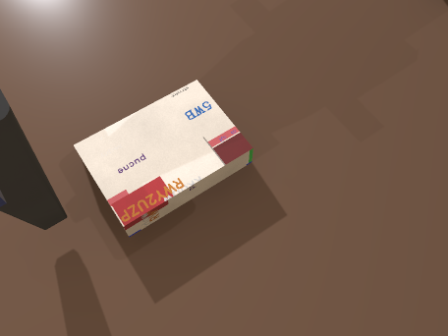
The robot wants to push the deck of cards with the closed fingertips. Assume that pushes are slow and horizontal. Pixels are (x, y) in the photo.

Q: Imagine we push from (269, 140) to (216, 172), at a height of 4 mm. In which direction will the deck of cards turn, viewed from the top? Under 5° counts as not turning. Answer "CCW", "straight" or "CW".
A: CW
